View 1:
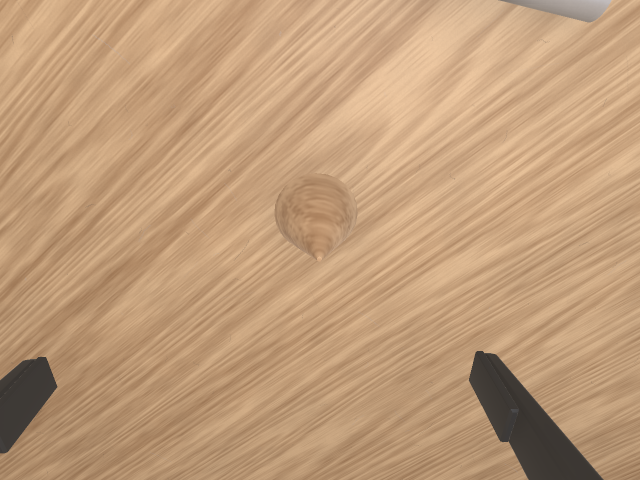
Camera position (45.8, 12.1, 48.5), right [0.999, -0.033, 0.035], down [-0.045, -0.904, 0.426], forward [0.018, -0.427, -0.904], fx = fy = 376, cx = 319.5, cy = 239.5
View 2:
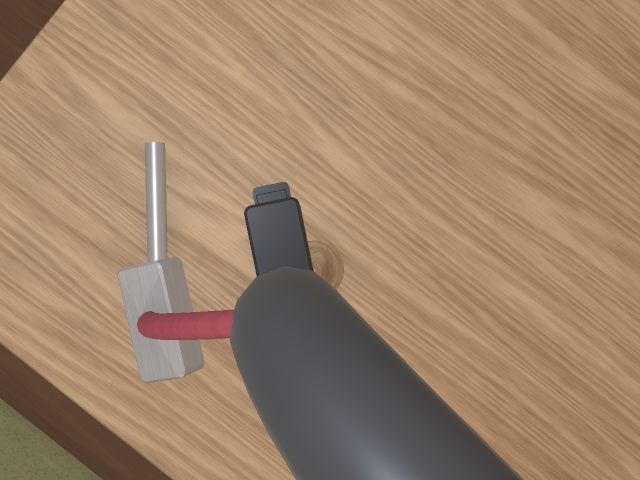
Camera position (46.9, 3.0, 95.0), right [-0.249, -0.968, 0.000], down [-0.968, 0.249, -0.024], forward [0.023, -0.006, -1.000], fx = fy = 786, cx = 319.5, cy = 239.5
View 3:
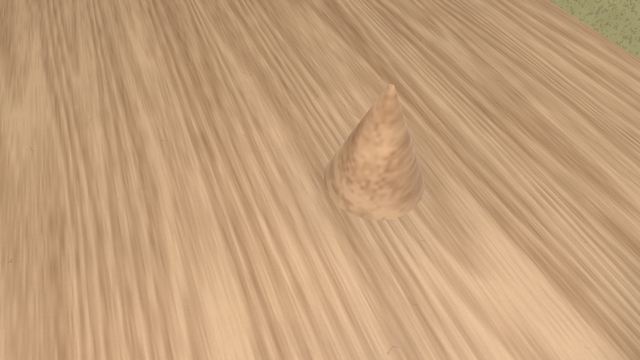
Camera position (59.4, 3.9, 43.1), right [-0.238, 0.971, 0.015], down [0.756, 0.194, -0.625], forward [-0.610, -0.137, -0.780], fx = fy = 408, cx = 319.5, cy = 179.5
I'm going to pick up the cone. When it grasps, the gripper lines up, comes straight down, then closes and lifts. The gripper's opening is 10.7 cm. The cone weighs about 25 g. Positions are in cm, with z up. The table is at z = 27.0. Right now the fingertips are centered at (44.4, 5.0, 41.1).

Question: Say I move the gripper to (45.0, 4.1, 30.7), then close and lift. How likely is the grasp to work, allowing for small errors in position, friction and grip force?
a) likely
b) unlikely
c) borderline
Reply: a

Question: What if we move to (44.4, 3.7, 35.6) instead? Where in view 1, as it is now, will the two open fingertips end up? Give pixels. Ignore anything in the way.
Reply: (147, 295) and (413, 293)

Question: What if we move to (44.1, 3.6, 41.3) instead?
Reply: (53, 419) and (452, 411)

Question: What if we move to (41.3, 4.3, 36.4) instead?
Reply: (51, 297) and (339, 295)

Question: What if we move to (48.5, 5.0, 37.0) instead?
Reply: (241, 279) and (538, 277)

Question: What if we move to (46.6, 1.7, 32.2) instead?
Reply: (224, 289) and (434, 287)
